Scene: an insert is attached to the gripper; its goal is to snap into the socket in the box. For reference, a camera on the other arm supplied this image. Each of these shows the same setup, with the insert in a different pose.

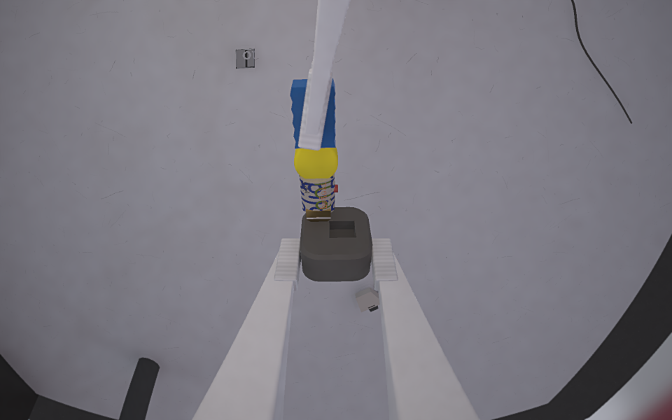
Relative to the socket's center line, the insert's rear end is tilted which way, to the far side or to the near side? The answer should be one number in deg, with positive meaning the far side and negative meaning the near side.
-6
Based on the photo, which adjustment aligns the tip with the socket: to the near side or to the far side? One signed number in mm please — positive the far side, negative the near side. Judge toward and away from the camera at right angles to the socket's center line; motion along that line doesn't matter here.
-8.2
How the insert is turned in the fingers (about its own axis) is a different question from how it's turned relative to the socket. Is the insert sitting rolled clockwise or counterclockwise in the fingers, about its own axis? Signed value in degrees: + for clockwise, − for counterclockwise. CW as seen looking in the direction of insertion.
0
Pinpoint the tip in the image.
(319, 215)
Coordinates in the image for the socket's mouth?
(342, 228)
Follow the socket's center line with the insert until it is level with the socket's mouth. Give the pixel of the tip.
(319, 217)
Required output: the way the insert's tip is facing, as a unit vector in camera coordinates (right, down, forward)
[0.00, 0.72, 0.69]

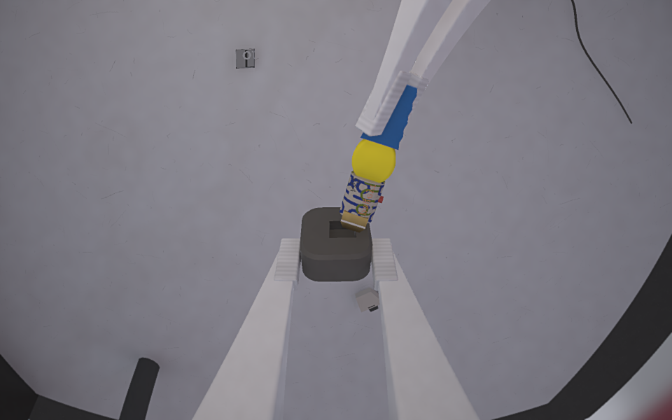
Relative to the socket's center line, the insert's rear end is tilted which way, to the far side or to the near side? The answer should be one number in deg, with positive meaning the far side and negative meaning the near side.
11
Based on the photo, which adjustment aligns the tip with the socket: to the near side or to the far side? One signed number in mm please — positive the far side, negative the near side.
0.2
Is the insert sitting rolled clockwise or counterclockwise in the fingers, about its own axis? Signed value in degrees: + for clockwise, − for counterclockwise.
-25
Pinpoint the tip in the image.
(352, 226)
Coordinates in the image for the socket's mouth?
(342, 228)
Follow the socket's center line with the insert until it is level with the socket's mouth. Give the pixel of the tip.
(352, 229)
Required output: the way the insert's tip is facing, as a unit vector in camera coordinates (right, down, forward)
[-0.26, 0.86, 0.45]

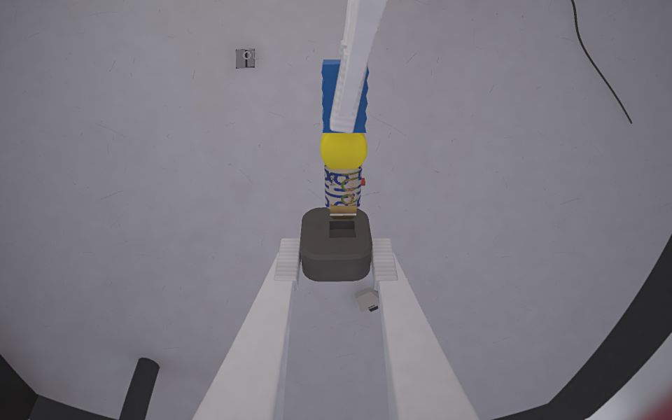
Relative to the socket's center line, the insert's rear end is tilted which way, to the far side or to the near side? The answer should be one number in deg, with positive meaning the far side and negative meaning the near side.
0
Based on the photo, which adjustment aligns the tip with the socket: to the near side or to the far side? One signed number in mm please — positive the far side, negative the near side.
0.0
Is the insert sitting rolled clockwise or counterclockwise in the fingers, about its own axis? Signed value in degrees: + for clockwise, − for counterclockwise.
0
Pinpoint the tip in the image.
(342, 213)
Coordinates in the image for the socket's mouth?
(342, 228)
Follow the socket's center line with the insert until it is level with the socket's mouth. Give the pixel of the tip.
(342, 228)
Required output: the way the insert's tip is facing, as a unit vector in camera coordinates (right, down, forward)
[0.00, 0.79, 0.62]

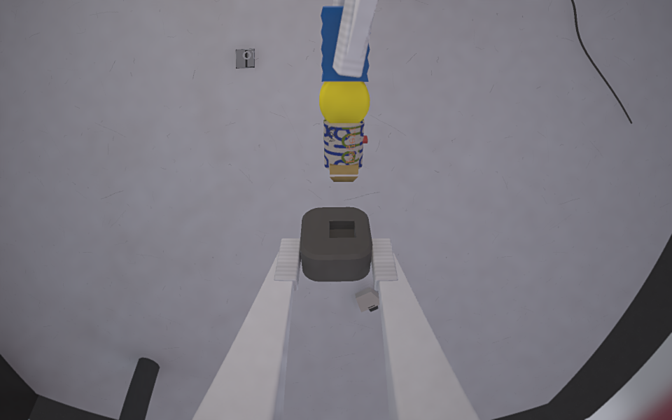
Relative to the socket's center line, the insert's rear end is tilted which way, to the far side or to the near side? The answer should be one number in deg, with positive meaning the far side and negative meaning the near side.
0
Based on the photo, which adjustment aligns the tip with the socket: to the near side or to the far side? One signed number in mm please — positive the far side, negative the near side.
-0.1
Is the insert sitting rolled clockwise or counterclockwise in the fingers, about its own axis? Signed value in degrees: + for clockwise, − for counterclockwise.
10
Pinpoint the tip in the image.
(343, 176)
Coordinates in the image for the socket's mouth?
(342, 228)
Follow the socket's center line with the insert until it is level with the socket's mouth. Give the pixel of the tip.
(342, 228)
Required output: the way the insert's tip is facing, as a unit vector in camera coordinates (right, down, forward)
[0.00, 0.79, 0.62]
